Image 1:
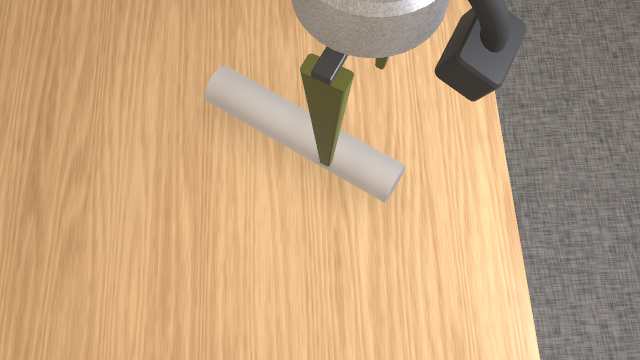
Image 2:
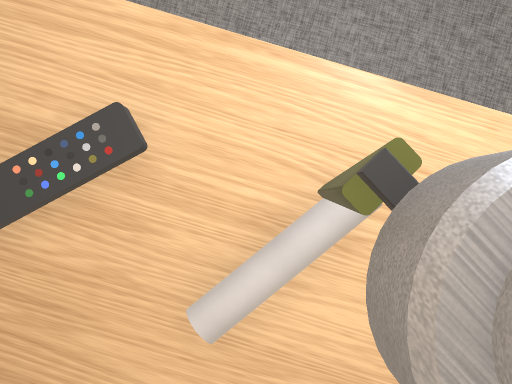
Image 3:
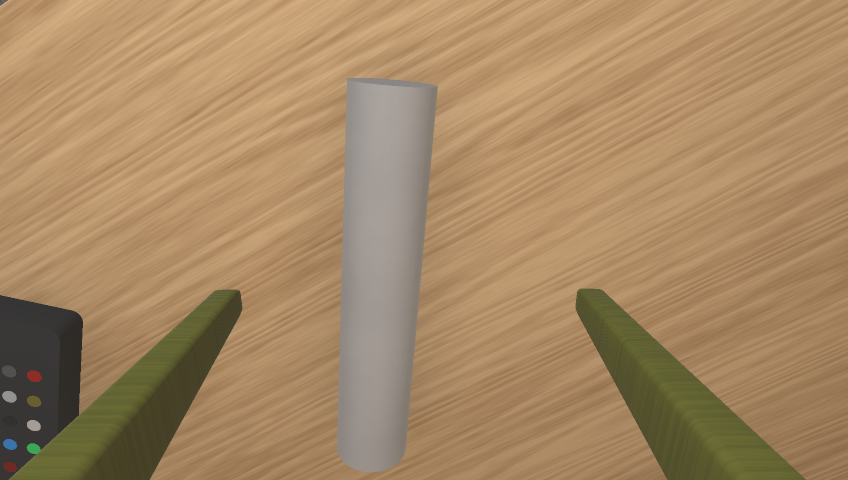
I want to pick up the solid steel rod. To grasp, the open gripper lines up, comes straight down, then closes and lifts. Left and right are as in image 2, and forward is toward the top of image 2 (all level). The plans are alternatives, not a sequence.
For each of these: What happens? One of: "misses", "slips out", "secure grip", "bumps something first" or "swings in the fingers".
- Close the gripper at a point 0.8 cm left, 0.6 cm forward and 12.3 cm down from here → swings in the fingers
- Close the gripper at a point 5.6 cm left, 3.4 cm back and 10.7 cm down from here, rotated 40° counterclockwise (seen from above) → slips out
